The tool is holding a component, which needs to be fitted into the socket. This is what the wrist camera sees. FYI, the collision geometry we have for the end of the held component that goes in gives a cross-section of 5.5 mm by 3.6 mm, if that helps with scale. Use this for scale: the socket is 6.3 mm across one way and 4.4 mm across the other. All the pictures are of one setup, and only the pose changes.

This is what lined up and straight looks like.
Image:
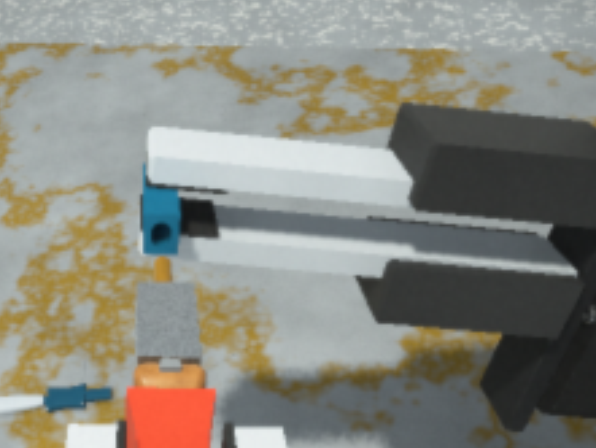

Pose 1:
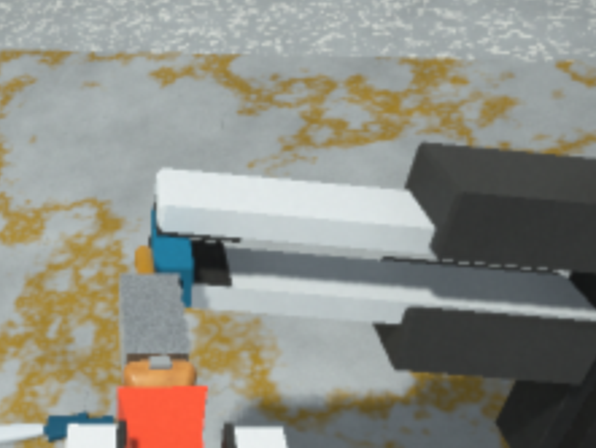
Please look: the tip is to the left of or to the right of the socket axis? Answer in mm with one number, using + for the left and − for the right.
5.8
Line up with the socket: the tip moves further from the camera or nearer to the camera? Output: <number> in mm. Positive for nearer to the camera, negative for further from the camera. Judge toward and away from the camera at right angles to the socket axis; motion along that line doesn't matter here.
-8.8
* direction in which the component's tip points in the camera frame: [-0.04, -0.61, 0.79]

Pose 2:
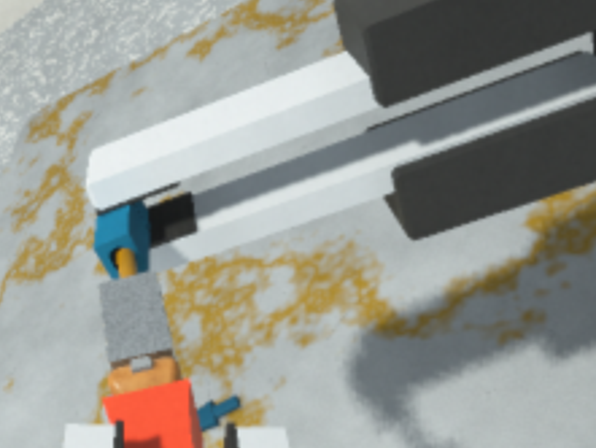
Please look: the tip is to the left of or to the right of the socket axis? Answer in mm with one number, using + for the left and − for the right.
-0.9
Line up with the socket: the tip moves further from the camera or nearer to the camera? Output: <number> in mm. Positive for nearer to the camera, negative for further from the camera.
-0.9
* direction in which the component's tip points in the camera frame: [-0.09, -0.60, 0.79]

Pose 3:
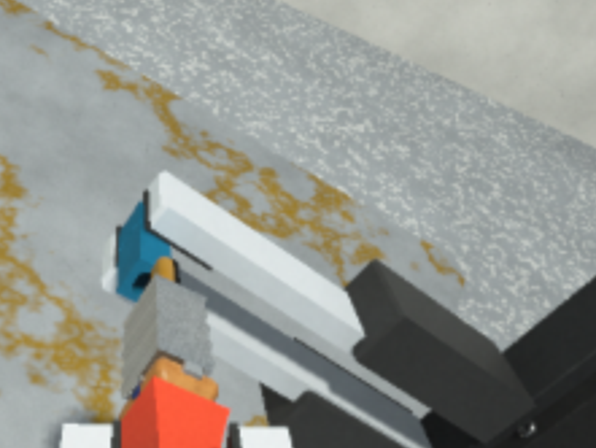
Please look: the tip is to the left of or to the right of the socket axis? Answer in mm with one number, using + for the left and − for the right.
-3.9
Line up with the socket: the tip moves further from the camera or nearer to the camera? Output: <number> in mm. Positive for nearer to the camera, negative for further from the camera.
-5.7
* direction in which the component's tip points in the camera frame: [0.01, -0.57, 0.82]

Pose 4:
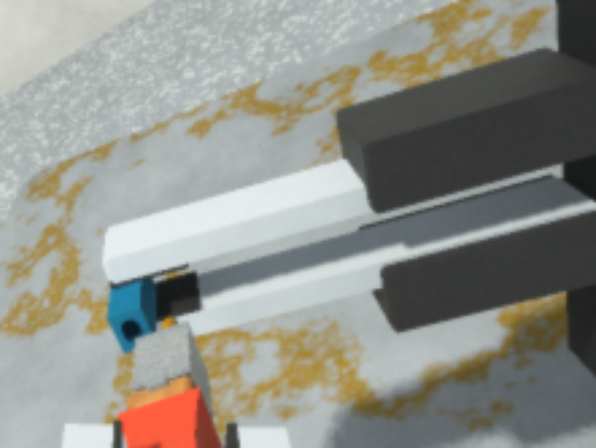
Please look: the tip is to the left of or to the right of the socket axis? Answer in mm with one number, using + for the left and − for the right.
-8.9
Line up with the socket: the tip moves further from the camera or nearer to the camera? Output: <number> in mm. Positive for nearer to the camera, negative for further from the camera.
-4.1
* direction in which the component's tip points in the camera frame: [0.05, -0.36, 0.93]

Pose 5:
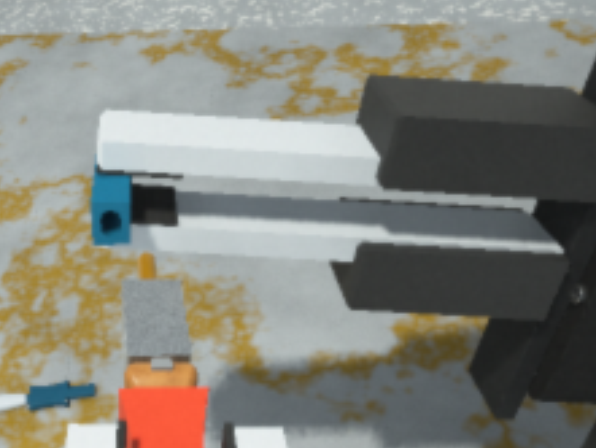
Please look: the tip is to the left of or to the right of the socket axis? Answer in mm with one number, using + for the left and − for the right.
-7.8
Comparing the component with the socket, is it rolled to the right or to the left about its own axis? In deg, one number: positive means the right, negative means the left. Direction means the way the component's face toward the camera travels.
2
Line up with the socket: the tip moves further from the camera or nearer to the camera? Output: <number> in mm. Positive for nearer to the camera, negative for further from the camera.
5.2
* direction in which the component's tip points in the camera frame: [-0.03, -0.58, 0.81]
